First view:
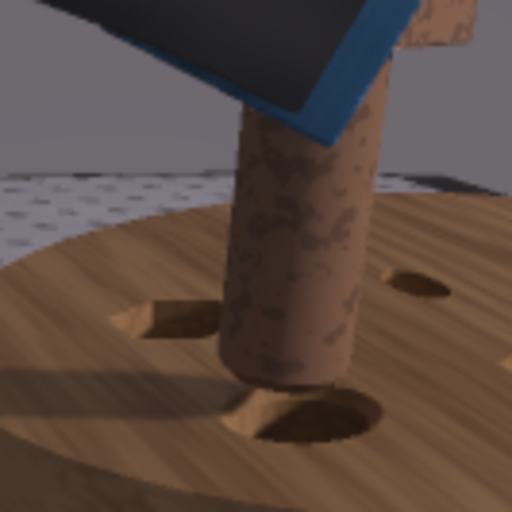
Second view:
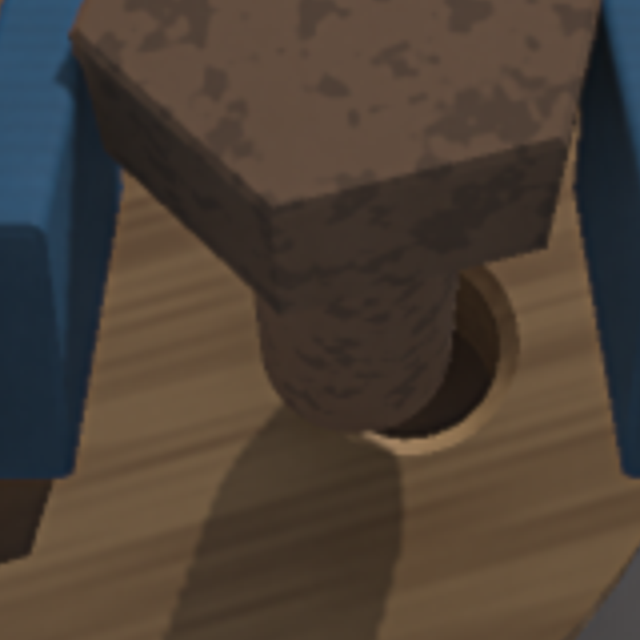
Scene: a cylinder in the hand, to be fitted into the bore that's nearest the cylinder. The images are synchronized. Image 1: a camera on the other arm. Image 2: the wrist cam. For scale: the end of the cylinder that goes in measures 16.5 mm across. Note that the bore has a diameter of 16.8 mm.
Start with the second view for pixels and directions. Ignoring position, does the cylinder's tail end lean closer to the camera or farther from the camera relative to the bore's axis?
Farther
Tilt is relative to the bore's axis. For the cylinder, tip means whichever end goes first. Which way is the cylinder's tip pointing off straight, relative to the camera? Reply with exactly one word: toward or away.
toward
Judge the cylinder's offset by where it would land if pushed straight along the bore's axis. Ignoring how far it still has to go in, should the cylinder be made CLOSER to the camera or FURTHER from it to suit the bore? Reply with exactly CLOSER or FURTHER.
FURTHER
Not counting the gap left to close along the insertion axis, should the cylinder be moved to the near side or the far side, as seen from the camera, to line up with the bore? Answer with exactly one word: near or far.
far
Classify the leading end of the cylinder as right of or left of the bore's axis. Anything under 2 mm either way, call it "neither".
Left
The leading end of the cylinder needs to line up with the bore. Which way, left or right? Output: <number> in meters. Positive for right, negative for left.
0.0046
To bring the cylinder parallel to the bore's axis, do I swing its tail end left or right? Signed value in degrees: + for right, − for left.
-3
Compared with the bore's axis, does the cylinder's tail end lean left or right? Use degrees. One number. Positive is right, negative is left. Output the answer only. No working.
3
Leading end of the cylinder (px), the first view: (281, 374)
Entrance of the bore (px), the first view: (301, 411)
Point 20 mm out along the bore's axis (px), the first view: (299, 254)
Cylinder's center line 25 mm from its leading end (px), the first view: (304, 180)
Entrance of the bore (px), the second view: (406, 341)
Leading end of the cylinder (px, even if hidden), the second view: (355, 350)
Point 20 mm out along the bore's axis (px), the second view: (401, 271)
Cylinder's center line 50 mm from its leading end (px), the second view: (351, 38)
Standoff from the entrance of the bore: 0.0035 m
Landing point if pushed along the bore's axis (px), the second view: (357, 361)
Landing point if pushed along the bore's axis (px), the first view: (281, 400)
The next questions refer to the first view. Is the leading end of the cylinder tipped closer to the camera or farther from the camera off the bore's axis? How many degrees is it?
Farther, 1°
